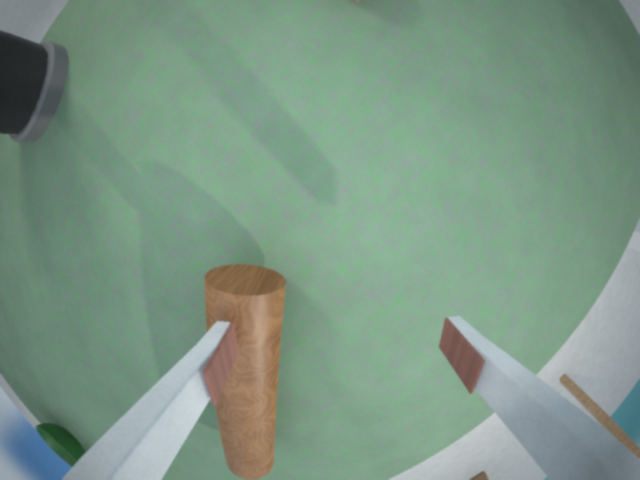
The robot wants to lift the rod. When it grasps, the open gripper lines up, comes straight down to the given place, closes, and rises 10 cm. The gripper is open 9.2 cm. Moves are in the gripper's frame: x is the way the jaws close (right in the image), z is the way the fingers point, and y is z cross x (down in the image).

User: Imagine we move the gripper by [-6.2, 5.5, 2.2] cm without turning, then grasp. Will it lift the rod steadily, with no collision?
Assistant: Yes.

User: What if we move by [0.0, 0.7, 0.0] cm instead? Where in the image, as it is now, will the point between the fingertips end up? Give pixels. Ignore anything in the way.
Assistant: [341, 352]

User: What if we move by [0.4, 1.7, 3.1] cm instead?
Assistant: [344, 334]
